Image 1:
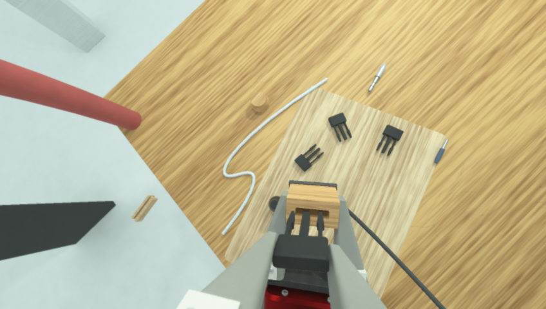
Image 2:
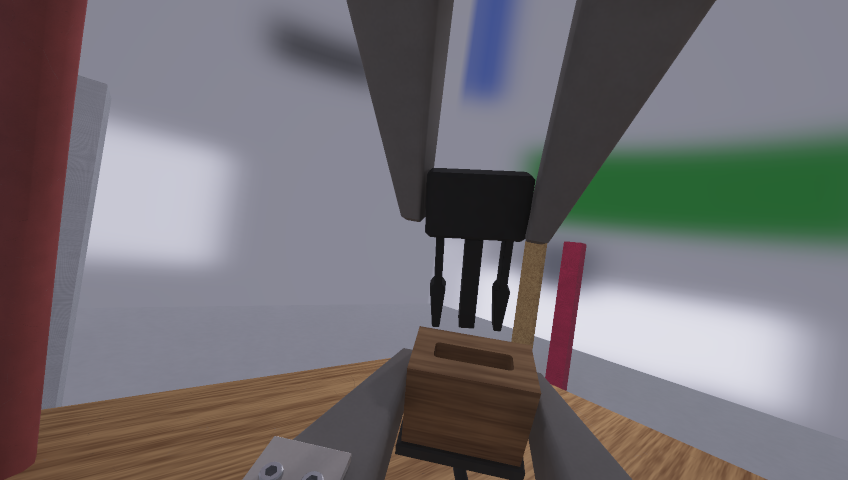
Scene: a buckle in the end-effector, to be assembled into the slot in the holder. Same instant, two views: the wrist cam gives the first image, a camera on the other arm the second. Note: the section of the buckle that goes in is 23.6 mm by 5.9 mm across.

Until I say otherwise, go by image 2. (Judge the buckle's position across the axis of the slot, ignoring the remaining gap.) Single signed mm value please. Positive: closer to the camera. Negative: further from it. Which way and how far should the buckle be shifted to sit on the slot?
2.9
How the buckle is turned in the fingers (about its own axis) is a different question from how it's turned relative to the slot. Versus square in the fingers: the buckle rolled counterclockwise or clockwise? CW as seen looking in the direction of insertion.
counterclockwise
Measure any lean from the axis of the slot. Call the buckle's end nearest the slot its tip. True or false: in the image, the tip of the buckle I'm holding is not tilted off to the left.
True
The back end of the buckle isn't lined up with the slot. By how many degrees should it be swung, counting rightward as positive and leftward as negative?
+2.8°
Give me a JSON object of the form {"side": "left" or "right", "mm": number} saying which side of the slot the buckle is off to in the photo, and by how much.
{"side": "left", "mm": 4.0}
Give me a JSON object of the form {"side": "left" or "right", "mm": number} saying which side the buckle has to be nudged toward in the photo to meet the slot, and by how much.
{"side": "right", "mm": 4.0}
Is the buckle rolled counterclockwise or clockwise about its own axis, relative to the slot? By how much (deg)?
counterclockwise, 5.6°
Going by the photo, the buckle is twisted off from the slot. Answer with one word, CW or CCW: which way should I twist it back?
CW
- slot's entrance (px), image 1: [311, 213]
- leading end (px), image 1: [306, 215]
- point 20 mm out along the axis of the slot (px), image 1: [312, 228]
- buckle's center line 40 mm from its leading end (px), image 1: [301, 253]
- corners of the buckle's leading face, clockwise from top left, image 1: [291, 210], [322, 211], [322, 219], [291, 218]
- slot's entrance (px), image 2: [473, 355]
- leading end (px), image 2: [465, 323]
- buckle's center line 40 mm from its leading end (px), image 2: [477, 199]
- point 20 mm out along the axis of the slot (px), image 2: [482, 301]
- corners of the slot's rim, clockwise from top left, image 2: [436, 341], [512, 355], [514, 371], [433, 356]
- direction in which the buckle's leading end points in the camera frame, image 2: [-0.03, 0.93, 0.37]
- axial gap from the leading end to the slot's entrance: 9.4 mm
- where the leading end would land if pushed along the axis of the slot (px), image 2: [462, 347]
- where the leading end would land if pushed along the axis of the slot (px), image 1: [306, 208]
